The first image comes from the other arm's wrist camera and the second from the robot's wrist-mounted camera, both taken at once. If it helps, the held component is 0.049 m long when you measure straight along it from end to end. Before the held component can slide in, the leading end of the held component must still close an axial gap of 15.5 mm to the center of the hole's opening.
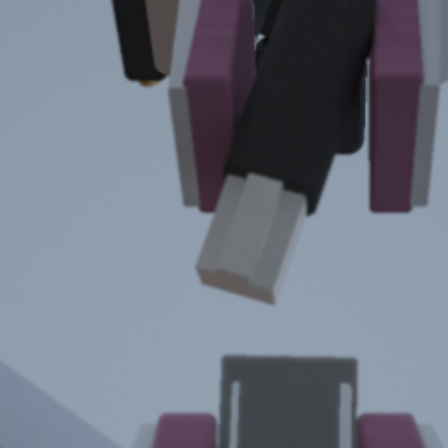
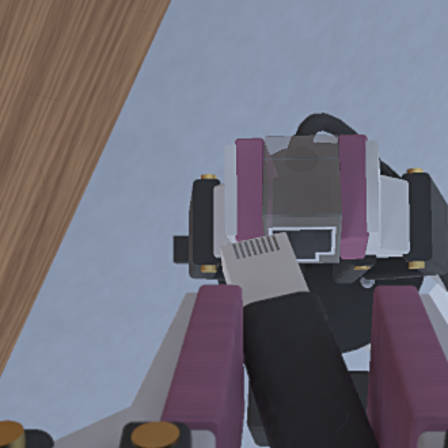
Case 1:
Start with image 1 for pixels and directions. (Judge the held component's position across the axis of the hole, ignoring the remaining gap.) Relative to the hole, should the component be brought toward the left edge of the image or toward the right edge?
It should be brought toward the right edge.
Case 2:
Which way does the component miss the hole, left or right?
left
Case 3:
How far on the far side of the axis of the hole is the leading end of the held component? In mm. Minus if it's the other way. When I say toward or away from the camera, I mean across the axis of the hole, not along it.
16.0
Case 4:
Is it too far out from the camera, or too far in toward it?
Too far out from the camera, 16.0 mm.
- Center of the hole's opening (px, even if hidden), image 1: [290, 370]
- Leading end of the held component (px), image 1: [235, 287]
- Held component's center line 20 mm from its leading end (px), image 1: [279, 163]
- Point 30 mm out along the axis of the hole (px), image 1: [297, 142]
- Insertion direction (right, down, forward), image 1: [-0.03, 0.99, -0.16]
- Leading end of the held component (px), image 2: [253, 250]
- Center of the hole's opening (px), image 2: [302, 241]
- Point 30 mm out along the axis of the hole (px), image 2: [303, 367]
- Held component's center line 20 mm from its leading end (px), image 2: [285, 340]
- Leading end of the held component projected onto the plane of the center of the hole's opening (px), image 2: [256, 187]
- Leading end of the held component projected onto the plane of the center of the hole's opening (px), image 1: [231, 394]
